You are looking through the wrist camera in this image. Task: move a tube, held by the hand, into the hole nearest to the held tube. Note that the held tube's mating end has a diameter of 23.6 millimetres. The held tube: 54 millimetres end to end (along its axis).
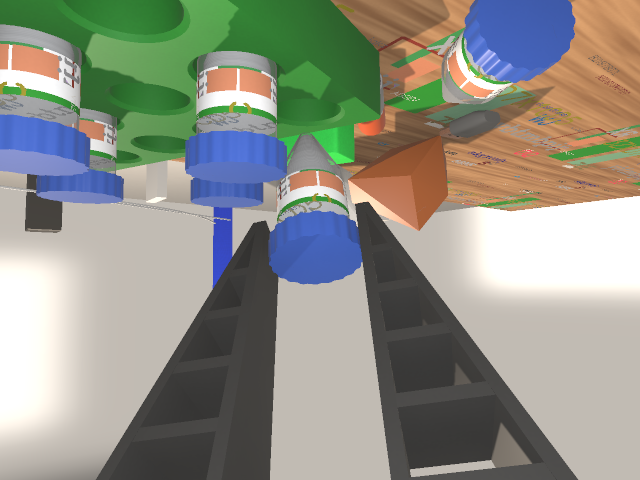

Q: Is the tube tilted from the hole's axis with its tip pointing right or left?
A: Left

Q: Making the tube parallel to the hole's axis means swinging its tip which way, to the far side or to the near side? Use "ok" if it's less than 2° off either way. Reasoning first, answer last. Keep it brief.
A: If it were straight, the tube would be seen about 73° from end-on
It's seen about 43° from end-on
Its rear end leans 73 - 43 = 30° to the near side, so its tip points to the far side
So: Near side

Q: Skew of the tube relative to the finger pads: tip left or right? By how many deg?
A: 0°
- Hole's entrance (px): [306, 113]
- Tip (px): [306, 138]
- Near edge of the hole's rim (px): [306, 100]
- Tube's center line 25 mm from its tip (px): [310, 189]
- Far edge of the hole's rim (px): [306, 125]
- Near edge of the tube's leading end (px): [305, 132]
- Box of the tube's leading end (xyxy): [298, 132, 313, 144]
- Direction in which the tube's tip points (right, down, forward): [-0.08, -0.83, 0.56]
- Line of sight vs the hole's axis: 70°
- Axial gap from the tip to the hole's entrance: 9.3 mm
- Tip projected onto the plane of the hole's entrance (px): [305, 113]
